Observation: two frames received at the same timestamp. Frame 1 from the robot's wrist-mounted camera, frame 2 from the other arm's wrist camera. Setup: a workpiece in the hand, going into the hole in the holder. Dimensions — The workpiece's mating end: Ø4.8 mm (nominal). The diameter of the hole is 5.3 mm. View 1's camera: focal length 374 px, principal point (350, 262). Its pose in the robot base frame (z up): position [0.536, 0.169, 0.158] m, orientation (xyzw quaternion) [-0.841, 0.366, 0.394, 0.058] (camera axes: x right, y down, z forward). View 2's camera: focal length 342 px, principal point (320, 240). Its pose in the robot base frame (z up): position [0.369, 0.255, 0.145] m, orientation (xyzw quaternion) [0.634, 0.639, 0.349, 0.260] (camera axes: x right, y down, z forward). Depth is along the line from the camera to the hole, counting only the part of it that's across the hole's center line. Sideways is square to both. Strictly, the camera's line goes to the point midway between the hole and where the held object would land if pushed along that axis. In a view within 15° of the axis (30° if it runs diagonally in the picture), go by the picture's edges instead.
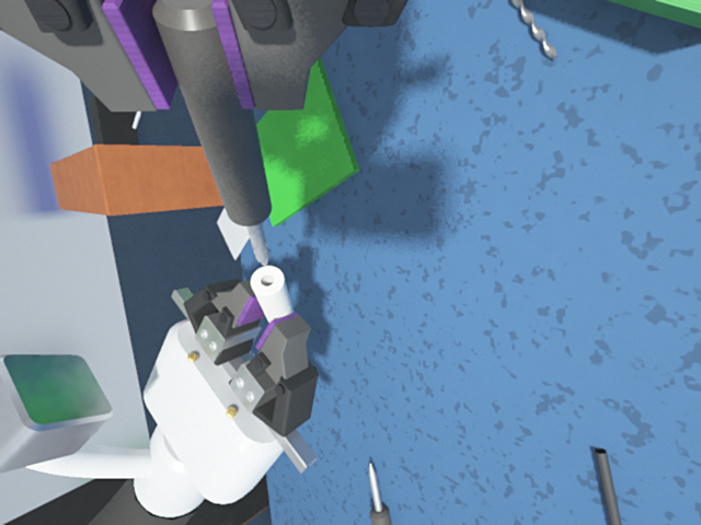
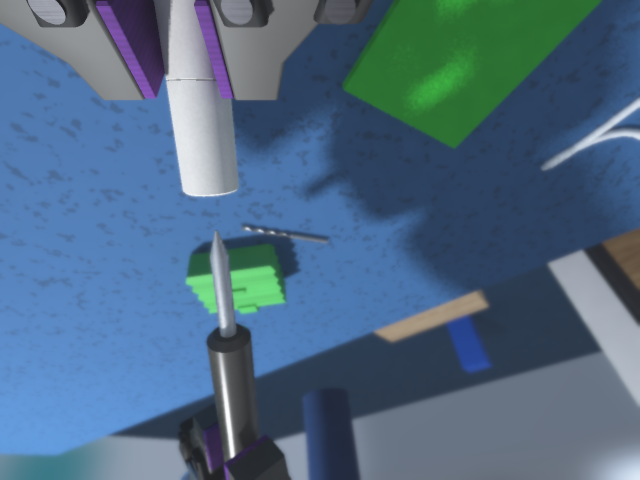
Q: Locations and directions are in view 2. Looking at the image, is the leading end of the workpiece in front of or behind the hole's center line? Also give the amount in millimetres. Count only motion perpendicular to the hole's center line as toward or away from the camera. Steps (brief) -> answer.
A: View 2: leading end at (216, 230), hole at (211, 189)
View 1: leading end at (265, 265), hole at (267, 279)
Let g be the gap along the axis, d the offset away from view 2's camera, and s the offset to the right in view 2
s ≈ -0.1 mm
In view 2 it looks 10.2 mm out along the axis: 0.97 g - 0.22 d = 10.2
In view 1 it looks 1.2 mm across the axis (right is positive): 1.0 d = 1.2
Solving: g = 10.8 mm, d = 1.2 mm
So: behind, 1.2 mm

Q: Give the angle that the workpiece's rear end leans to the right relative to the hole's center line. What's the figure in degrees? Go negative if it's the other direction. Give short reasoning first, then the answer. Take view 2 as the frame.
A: Leading end at (216, 230)
50 mm back along its center line: (233, 378)
If it were straight, that would be at (234, 382)
The difference has a component of 0.4 px to the left
At about 3.37 px/mm, that's 0.4 / 3.37 = 0.1 mm
Its rear end leans asin(0.1 / 50) = 0° that way
So: 0

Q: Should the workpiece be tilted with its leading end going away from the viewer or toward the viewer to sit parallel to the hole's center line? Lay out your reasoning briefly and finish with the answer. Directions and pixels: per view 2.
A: Leading end at (216, 230)
50 mm back along its center line: (233, 378)
If it were straight, that would be at (234, 382)
The difference has a component of 4.4 px away from the viewer
At about 2.33 px/mm, that's 4.4 / 2.33 = 1.9 mm
Its rear end leans asin(1.9 / 50) = 2° that way, so its leading end points toward the viewer
So: away
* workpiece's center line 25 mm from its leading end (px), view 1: (254, 226)
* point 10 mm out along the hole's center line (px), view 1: (262, 267)
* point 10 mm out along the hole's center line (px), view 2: (216, 229)
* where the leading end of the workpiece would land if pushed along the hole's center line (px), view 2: (211, 188)
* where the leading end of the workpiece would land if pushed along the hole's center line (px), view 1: (270, 279)
